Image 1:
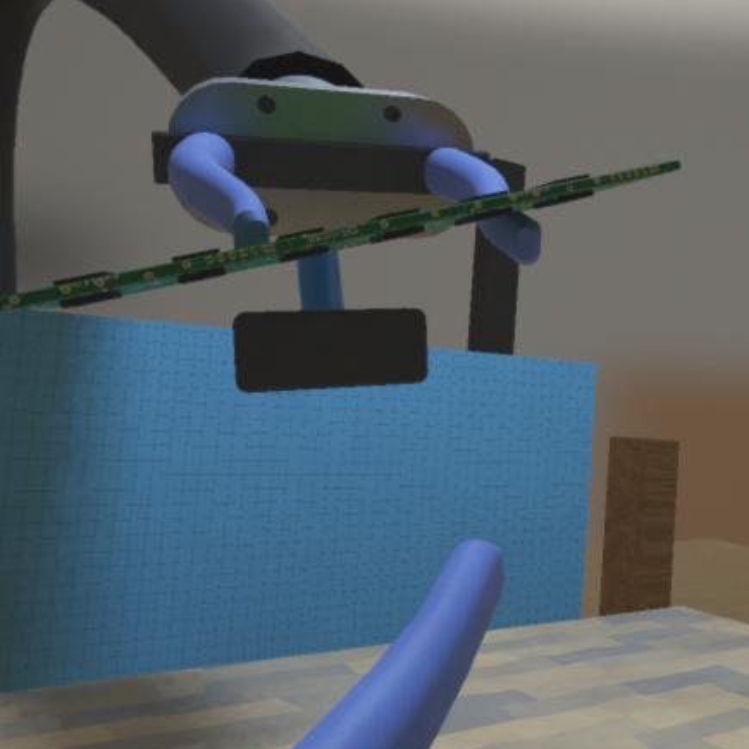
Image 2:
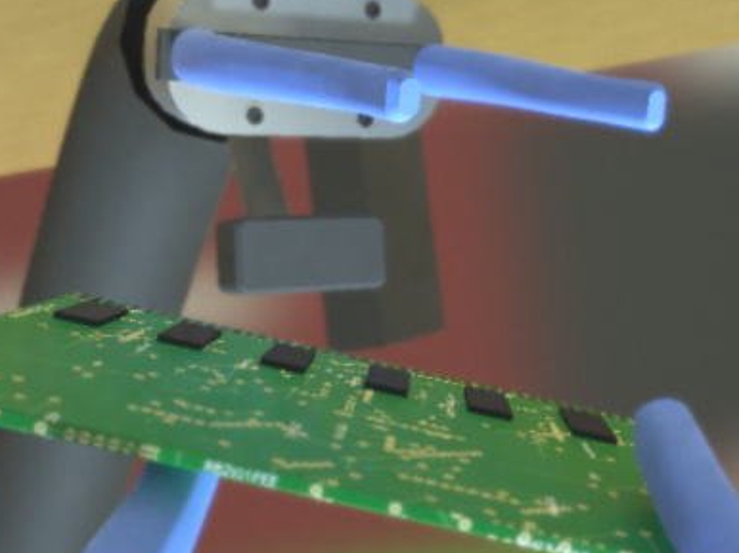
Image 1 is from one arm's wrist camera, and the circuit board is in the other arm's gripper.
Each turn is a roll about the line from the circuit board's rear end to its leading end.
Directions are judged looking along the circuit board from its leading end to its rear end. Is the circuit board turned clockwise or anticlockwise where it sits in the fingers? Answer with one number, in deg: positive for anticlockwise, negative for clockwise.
+13.4

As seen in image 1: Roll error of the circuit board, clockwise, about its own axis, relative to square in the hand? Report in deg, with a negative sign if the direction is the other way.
-13.4
